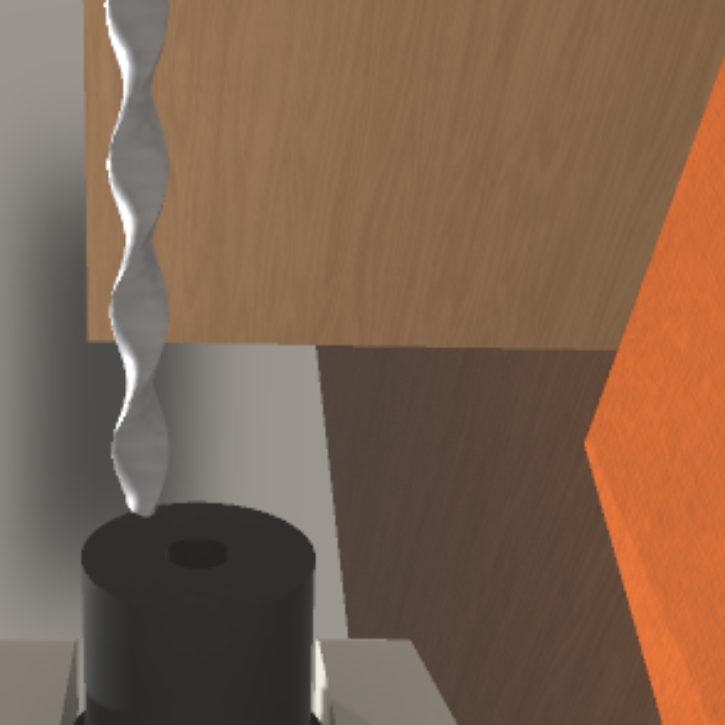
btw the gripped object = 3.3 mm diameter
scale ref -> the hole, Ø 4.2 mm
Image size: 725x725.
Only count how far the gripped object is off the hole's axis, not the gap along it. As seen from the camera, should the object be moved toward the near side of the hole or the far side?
far

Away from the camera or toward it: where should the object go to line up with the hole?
Away from it

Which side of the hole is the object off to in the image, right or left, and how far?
Left, 3.5 mm

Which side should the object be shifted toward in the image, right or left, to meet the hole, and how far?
Right, 3.5 mm

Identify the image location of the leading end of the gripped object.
[140, 505]

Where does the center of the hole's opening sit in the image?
[198, 553]

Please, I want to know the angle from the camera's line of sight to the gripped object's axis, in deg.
65.9

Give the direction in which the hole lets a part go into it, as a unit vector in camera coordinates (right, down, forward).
[0.00, 0.94, 0.33]

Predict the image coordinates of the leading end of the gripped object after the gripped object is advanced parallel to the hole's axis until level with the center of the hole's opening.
[141, 598]

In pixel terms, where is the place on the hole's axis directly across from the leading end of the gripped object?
[198, 464]

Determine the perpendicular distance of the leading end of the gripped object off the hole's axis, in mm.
6.7
